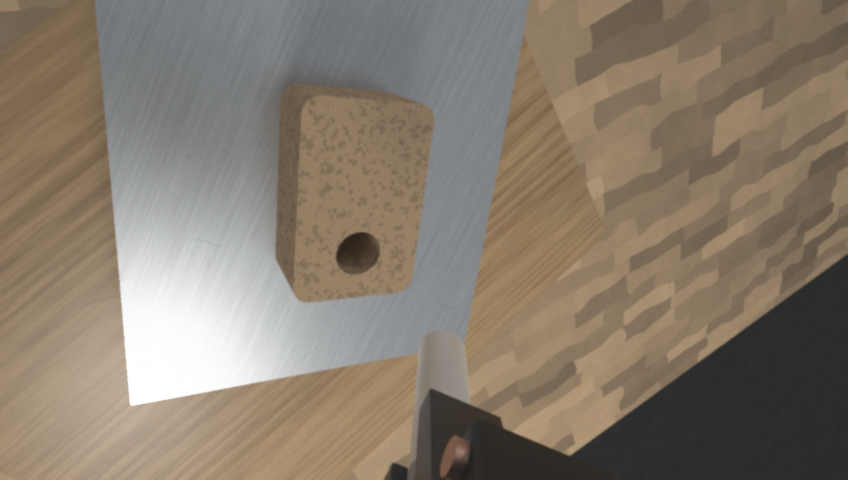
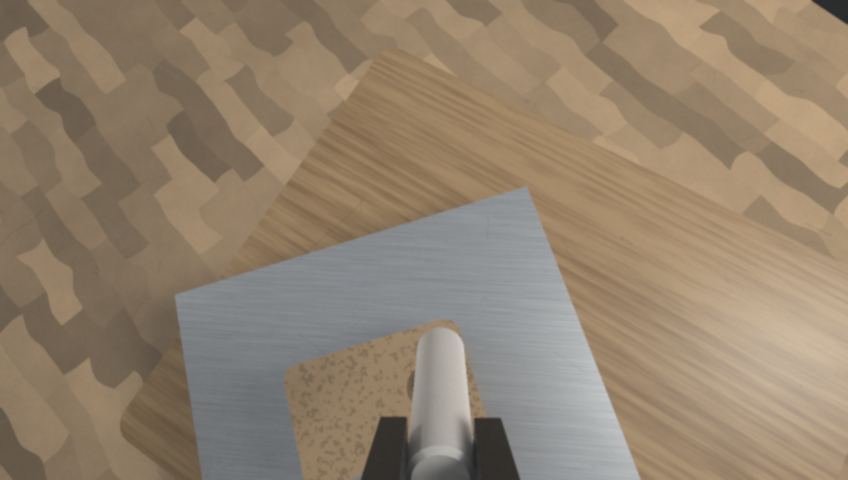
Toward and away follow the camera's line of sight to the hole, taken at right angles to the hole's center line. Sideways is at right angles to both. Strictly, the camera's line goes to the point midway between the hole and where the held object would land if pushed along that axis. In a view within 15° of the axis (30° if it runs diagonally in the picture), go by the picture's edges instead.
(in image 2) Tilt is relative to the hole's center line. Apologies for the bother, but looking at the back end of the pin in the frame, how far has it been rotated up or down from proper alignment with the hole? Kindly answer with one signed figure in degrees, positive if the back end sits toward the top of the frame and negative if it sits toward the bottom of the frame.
-31°
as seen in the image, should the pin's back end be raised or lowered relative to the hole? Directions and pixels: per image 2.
it should be raised.
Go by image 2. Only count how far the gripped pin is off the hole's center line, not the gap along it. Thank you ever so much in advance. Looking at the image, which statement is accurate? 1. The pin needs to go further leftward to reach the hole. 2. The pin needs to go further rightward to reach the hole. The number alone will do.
1
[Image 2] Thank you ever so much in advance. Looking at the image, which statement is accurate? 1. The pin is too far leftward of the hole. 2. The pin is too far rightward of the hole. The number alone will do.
2
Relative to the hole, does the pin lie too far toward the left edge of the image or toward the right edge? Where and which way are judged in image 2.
It lies too far toward the right edge.
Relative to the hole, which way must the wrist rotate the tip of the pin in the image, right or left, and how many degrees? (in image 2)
Right, 2 degrees
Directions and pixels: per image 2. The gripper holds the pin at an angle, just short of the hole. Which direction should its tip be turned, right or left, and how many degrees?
Right, 2 degrees
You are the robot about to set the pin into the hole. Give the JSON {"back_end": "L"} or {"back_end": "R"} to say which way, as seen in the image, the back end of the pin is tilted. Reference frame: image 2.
{"back_end": "R"}
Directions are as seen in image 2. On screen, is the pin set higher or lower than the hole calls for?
higher
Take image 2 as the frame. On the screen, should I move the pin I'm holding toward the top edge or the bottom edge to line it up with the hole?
bottom
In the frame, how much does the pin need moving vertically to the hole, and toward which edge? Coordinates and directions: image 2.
11 mm, toward the bottom edge
